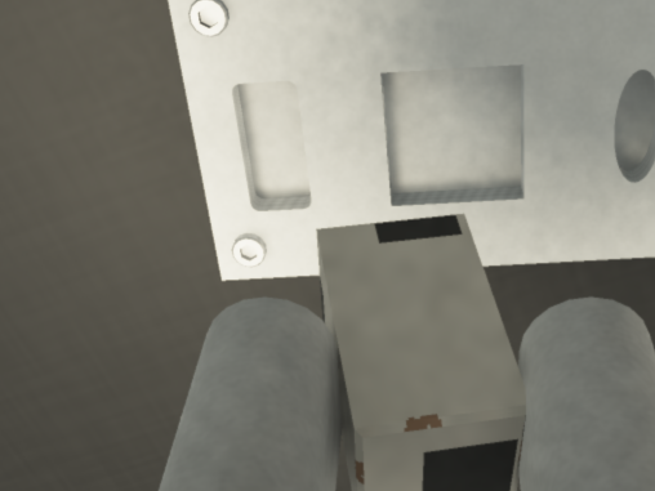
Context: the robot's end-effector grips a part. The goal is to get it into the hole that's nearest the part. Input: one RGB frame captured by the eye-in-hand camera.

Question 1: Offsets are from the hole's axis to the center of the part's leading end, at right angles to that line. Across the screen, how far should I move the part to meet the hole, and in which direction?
9 mm to the right
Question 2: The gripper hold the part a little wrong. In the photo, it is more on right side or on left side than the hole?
Left side
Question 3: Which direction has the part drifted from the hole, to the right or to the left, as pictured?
It has drifted to the left.
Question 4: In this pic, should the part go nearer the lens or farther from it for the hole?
Farther
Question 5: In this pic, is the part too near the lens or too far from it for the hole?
Too near
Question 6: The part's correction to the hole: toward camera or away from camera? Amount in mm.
Away from camera, 3 mm.
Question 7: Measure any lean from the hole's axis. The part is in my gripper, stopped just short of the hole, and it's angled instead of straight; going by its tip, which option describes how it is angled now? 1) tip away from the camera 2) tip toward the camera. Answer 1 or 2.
2
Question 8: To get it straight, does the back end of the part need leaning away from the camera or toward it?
Toward the camera
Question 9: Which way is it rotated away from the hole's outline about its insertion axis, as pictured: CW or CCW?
CW
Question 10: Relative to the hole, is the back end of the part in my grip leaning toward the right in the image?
Yes
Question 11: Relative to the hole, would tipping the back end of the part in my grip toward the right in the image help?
No
